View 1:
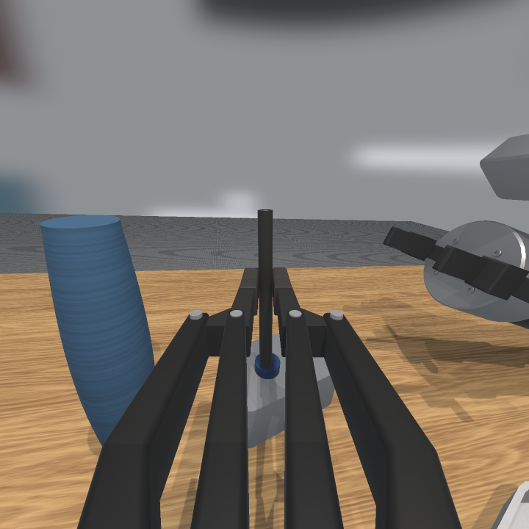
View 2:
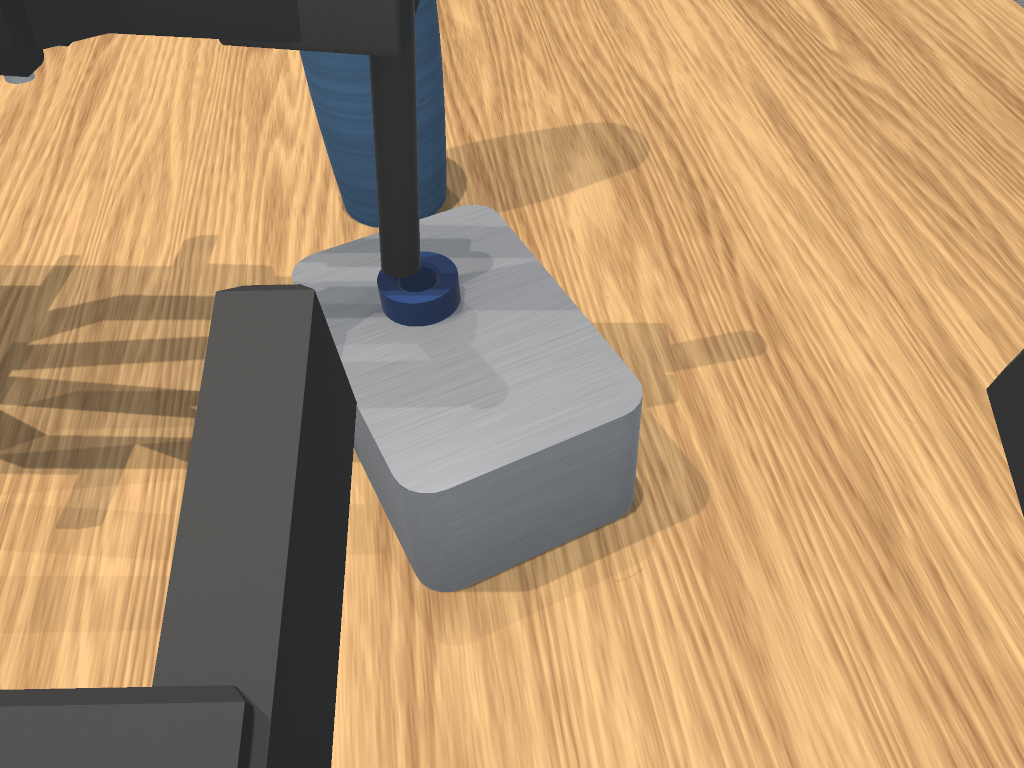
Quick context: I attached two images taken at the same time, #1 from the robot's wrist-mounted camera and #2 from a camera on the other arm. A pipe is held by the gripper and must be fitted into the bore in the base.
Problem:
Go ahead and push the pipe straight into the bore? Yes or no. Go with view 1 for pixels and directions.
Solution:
No. Tilt the pipe's tail end 4.3° right and 5.0° to the near side, pivoting on its leading end. Move the pipe 1 mm right and 4 mm to the far side. Then guide it straight in.
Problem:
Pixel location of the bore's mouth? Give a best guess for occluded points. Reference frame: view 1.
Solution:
(267, 361)
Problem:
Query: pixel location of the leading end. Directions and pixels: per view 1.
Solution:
(265, 363)
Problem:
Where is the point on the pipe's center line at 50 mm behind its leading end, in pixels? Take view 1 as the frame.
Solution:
(265, 297)
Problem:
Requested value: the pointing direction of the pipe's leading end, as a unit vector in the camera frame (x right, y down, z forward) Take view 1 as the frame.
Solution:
[0.01, 0.96, 0.27]
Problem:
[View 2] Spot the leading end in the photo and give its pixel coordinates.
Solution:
(400, 266)
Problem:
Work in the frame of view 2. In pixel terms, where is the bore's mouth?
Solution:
(417, 276)
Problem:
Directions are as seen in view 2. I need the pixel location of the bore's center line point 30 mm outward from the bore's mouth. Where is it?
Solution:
(399, 159)
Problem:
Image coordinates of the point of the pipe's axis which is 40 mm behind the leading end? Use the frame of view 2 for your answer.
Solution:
(393, 95)
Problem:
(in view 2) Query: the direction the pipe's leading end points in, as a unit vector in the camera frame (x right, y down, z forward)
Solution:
[-0.05, 0.74, 0.68]
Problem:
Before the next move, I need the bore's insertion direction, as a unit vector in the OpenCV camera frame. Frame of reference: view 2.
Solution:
[0.05, 0.69, 0.72]
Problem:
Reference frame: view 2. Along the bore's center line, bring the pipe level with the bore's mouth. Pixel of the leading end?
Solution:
(401, 272)
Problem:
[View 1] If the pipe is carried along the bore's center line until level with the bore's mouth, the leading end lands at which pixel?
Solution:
(265, 365)
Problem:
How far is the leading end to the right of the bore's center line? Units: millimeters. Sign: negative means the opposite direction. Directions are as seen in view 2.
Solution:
-3
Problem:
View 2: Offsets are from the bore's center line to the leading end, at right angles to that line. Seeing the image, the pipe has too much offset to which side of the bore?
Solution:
The left
